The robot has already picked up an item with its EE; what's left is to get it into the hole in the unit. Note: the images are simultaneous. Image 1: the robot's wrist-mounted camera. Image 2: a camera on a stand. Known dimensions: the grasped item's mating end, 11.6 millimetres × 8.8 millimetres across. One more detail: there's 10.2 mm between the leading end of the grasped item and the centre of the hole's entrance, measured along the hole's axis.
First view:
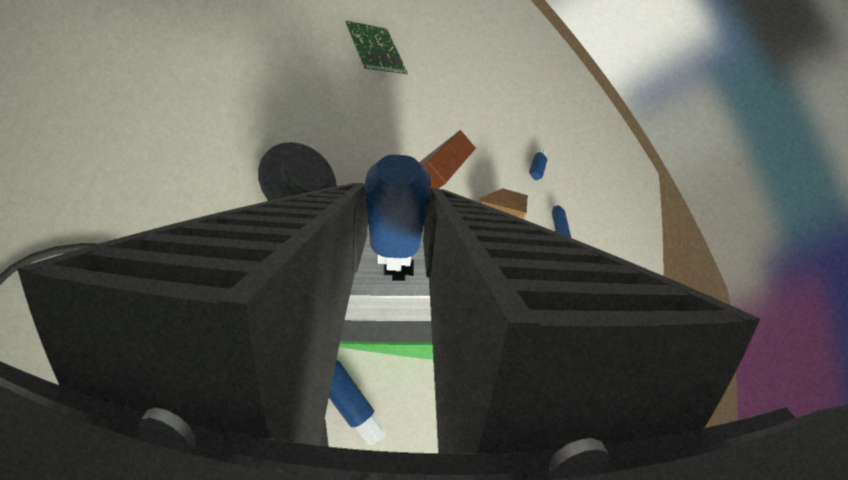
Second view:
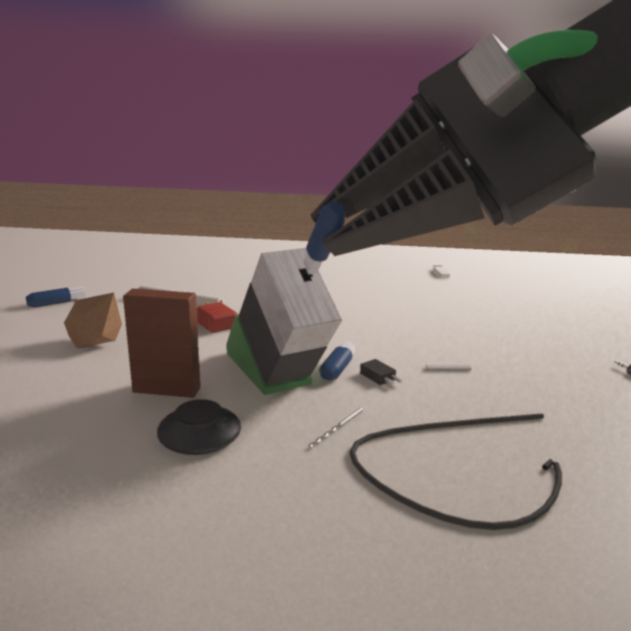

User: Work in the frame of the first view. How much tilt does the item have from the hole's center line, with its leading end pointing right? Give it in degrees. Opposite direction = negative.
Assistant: -2
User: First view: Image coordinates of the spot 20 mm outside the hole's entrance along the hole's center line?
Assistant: [398, 245]
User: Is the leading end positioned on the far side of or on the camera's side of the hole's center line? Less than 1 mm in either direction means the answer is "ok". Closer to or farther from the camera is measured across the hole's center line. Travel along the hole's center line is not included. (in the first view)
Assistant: ok
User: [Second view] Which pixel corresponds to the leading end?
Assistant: [310, 267]
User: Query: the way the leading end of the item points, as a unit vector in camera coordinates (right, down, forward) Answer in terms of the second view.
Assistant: [-0.30, 0.60, 0.74]
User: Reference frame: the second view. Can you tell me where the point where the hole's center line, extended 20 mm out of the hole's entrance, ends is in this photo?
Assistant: [313, 256]
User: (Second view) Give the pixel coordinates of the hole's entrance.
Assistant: [305, 274]
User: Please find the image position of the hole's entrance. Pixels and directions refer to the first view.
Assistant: [398, 267]
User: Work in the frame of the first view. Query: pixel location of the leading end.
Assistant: [394, 256]
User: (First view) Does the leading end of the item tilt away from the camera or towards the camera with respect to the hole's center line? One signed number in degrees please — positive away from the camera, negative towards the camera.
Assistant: 2
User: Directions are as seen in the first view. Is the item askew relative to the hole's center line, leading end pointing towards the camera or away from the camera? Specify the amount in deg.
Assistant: Away, 2°
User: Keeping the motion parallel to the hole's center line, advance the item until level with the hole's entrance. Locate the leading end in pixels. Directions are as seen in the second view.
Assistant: [305, 276]
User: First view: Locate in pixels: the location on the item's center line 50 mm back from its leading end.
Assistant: [398, 182]
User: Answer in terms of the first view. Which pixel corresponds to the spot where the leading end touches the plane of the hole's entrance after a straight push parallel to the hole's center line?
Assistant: [395, 267]
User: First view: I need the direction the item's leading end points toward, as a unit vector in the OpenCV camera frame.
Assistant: [-0.08, 0.42, 0.90]
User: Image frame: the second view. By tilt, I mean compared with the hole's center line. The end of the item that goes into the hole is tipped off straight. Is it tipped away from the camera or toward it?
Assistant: toward
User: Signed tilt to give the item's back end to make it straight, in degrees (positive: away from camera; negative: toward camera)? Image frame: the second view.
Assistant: -3°
